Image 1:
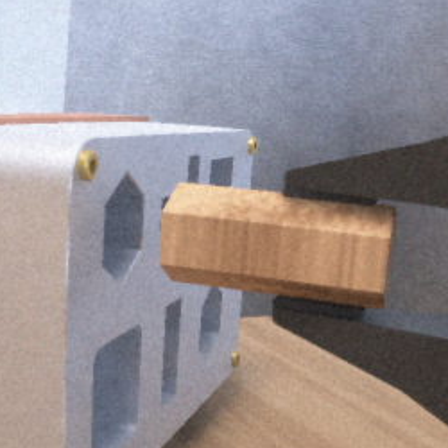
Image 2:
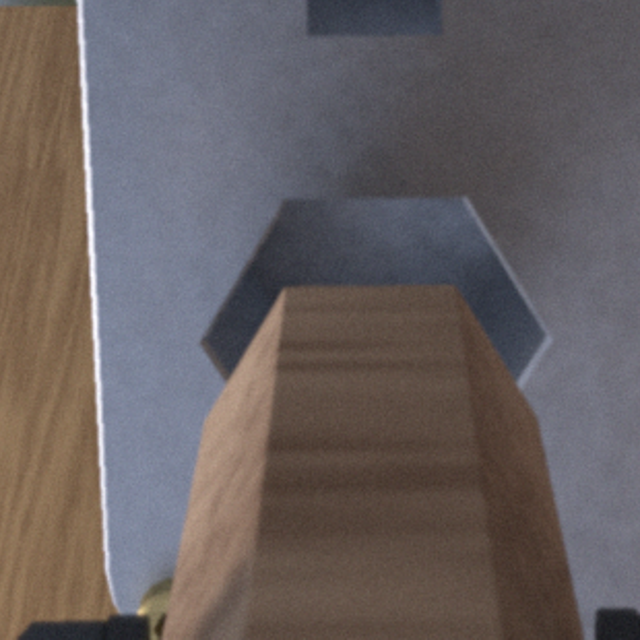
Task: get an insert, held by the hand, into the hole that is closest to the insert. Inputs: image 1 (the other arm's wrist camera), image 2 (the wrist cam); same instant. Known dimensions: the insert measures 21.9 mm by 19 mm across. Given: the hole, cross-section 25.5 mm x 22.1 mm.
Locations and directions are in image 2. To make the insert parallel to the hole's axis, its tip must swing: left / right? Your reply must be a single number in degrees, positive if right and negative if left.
0
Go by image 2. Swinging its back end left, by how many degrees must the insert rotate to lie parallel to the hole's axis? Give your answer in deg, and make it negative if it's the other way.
0
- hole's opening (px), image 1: (124, 229)
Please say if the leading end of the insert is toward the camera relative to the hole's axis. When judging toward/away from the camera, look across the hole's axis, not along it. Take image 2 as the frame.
yes
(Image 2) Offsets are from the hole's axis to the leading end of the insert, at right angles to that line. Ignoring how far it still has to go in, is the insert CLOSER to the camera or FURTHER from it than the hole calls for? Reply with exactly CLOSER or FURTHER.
CLOSER
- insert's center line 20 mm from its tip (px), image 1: (264, 242)
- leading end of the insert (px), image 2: (371, 418)
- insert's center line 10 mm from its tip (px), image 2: (372, 518)
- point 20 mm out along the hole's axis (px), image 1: (210, 239)
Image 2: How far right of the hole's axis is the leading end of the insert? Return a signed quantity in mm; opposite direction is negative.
0
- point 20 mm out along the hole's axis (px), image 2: (378, 517)
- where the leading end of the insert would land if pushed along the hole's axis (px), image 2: (370, 327)
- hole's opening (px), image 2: (376, 341)
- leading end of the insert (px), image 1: (175, 232)
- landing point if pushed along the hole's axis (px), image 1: (126, 226)
